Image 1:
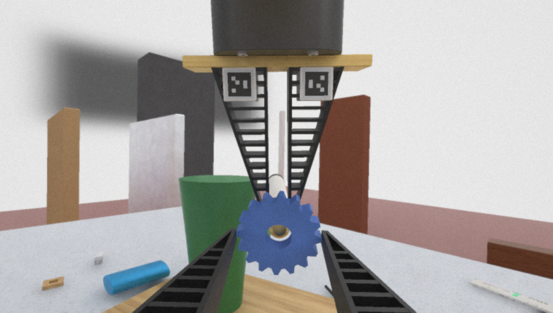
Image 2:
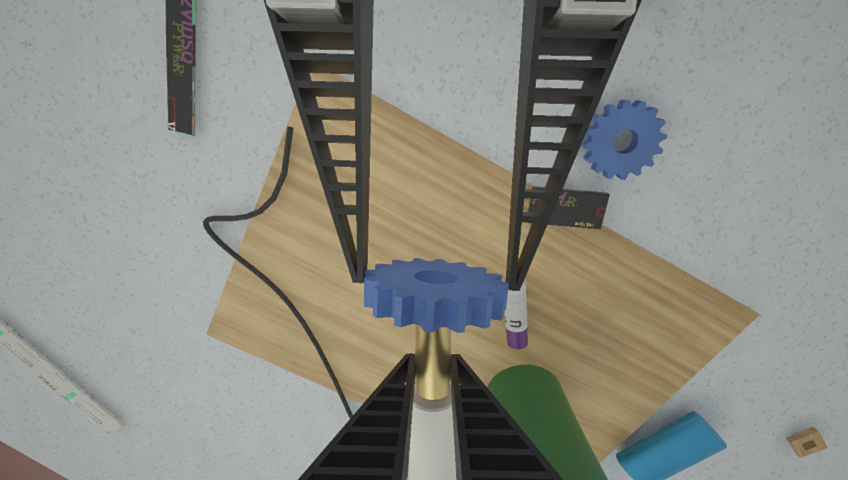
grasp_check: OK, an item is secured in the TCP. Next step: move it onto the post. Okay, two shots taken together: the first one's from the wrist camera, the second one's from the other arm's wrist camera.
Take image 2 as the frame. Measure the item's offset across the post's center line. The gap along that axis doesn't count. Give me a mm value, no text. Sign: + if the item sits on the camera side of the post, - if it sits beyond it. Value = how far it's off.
1.8
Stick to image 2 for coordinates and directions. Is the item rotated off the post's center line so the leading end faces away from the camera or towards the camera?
towards
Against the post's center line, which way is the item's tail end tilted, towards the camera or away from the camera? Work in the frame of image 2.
away
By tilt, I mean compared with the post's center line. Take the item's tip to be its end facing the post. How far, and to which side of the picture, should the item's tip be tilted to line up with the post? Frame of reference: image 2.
4° to the right
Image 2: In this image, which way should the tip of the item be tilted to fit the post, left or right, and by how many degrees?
Right, 4 degrees
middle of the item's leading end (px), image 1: (279, 229)
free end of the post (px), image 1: (279, 229)
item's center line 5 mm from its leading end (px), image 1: (278, 234)
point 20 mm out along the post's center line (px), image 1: (280, 246)
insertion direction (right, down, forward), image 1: [-0.02, -0.11, 0.99]
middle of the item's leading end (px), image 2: (434, 302)
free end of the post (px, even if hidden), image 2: (433, 311)
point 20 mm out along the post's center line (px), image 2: (433, 250)
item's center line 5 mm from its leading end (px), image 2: (435, 286)
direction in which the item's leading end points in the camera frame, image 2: [-0.06, 0.98, 0.21]
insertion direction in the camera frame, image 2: [0.00, 0.95, 0.30]
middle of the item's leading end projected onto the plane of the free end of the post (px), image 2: (434, 314)
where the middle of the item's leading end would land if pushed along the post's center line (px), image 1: (278, 226)
